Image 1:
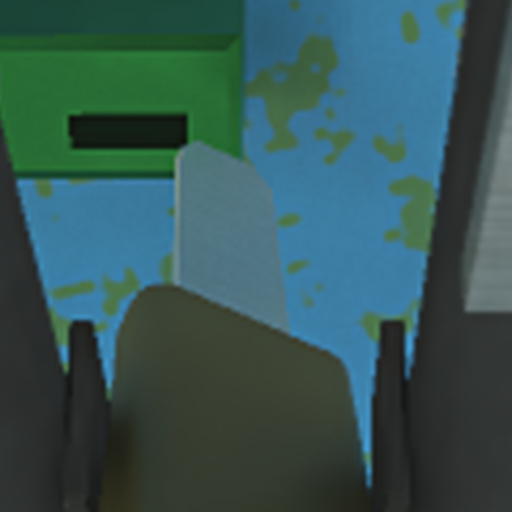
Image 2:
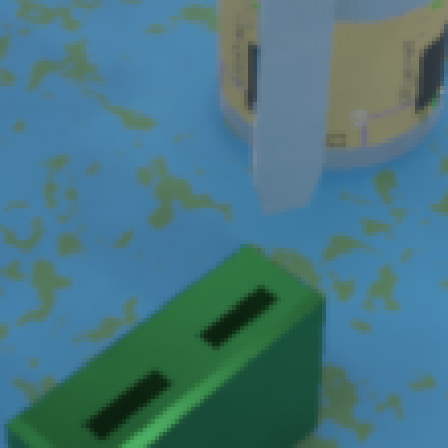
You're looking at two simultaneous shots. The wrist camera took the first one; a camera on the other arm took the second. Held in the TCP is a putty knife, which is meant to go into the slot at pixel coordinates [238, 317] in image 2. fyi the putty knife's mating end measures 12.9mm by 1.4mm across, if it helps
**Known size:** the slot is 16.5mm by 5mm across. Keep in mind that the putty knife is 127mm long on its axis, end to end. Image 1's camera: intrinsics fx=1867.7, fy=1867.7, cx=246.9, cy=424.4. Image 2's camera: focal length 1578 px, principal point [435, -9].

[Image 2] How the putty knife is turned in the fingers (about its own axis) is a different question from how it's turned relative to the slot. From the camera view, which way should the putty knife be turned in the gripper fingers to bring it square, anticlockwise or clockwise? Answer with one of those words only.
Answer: anticlockwise

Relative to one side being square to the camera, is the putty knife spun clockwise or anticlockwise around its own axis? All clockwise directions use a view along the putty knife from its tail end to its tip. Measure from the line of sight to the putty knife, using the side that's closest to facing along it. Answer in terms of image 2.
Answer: anticlockwise

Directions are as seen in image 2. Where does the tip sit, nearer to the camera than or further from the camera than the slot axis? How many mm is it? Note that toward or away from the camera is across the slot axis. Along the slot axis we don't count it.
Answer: 11.3 mm further

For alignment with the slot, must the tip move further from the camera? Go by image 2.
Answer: no

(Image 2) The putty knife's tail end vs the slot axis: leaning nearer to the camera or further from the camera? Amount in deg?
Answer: 2° further

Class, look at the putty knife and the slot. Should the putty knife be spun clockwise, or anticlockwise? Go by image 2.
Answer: anticlockwise
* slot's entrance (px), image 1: [128, 131]
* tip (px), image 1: [223, 155]
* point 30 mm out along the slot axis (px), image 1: [111, 206]
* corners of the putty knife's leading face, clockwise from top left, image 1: [196, 140], [252, 165], [250, 170], [194, 144]
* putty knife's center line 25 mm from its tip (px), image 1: [226, 219]
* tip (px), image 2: [285, 209]
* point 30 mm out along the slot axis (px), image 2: [240, 200]
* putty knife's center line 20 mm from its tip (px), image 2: [290, 125]
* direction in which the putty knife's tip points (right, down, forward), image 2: [-0.10, 0.82, 0.57]
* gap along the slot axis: 16.3 mm
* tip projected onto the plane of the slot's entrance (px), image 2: [282, 270]
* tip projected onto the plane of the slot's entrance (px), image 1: [226, 117]

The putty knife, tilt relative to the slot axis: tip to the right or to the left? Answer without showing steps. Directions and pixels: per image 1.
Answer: left

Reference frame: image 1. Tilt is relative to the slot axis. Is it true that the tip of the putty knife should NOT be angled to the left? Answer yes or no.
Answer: yes
